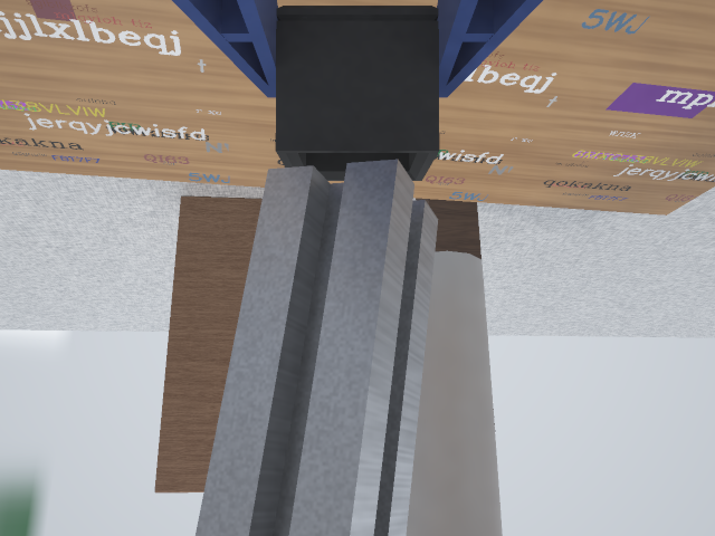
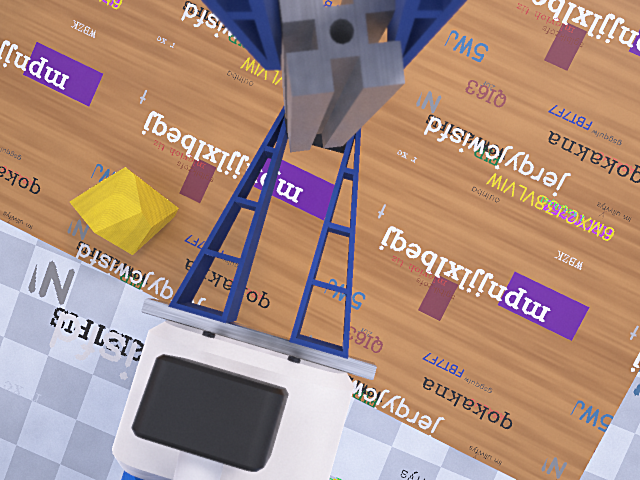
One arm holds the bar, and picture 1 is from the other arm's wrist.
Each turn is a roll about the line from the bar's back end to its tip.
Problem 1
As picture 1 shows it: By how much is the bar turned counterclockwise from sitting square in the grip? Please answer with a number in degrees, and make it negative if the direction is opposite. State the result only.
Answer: 7
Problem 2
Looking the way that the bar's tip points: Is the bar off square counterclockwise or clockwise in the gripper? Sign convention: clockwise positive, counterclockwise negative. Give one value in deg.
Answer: -7
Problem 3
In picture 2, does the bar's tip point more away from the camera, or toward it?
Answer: away
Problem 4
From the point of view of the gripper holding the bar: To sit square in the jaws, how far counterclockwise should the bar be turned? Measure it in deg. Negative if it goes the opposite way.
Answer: -7
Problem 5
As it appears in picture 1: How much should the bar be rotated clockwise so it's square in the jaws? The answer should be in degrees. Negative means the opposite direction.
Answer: 7
